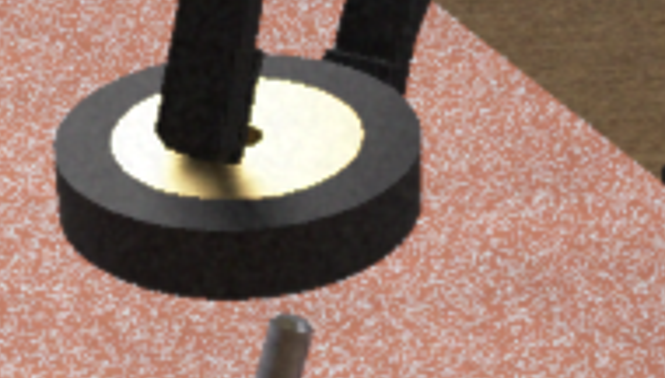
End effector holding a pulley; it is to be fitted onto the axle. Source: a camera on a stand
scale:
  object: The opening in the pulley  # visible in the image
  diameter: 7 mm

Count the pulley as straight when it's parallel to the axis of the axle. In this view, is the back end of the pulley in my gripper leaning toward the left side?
Yes

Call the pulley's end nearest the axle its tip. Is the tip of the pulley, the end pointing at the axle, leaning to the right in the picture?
Yes

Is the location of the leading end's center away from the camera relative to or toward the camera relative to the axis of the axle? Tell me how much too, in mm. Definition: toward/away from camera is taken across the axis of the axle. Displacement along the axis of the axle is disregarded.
Can't tell exactly from this view: probably between 10 mm toward and 0 mm. I'd look again from closer, or from another side.

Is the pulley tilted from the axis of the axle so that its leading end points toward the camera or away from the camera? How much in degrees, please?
22 degrees away

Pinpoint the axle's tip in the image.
[294, 317]

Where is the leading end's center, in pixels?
[239, 207]

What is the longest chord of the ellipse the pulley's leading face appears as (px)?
362

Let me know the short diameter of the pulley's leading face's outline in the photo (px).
182

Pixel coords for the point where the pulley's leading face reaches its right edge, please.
[421, 214]

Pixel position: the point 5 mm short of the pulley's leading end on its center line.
[238, 172]

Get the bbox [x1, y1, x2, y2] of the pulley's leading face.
[59, 121, 421, 303]

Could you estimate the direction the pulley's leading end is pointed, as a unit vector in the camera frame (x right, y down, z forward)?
[0.07, 0.85, 0.52]

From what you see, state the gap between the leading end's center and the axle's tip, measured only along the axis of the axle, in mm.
12

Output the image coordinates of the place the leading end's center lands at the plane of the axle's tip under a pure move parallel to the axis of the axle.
[215, 300]

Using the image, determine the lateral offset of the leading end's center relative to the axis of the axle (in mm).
11
